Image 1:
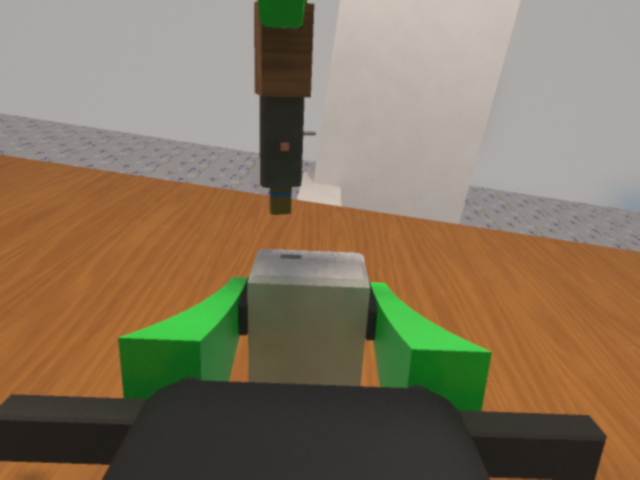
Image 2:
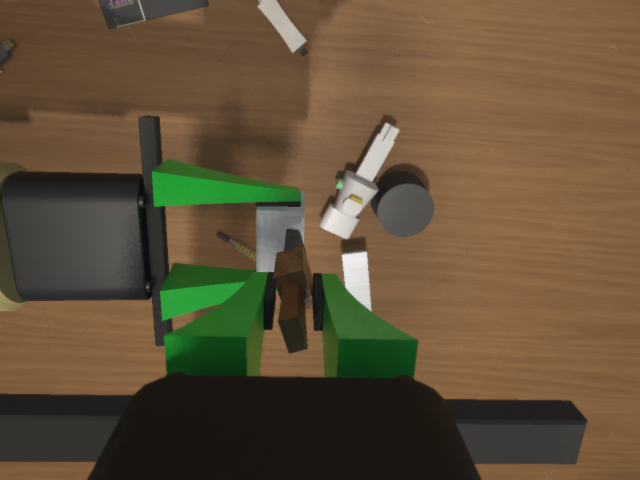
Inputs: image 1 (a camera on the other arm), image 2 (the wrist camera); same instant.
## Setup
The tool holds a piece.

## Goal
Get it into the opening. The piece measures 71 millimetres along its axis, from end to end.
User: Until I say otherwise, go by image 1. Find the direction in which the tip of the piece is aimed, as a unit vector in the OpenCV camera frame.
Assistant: [-0.05, 0.93, 0.37]

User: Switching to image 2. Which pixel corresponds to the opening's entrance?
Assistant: [289, 235]

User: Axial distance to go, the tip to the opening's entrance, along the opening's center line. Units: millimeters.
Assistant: 10.9 mm

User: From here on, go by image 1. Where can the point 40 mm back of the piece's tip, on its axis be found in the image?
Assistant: [283, 43]

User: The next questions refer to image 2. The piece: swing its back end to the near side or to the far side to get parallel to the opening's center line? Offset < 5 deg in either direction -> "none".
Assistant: none

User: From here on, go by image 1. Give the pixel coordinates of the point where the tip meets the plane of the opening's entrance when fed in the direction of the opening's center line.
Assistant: [279, 252]

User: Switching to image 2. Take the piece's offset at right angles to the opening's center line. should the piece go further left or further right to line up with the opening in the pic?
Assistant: further left

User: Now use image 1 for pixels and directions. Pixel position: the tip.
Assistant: [280, 213]

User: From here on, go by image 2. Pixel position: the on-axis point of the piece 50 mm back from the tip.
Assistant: [294, 295]

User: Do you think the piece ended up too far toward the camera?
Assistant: Yes

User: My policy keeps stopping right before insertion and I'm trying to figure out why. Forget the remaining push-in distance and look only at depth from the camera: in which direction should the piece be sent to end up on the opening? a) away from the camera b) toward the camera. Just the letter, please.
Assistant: a

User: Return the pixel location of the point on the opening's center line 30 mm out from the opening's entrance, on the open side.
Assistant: [287, 263]

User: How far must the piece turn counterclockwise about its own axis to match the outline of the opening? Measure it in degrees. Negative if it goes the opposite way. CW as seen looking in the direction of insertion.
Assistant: -18

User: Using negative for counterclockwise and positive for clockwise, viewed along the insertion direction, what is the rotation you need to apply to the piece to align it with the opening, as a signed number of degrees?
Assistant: +18°

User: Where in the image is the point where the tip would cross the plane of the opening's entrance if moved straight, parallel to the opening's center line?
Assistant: [296, 228]

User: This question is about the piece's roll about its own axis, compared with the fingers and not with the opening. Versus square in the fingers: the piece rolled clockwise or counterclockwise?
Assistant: Counterclockwise

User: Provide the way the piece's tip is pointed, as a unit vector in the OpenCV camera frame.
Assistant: [-0.04, -0.32, 0.95]

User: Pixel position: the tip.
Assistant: [295, 236]

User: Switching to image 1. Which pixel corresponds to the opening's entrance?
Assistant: [291, 256]

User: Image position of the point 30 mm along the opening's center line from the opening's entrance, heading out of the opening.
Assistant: [294, 140]

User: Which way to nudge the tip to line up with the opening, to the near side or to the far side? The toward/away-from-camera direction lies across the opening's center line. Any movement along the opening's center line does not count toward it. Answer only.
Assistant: Near side
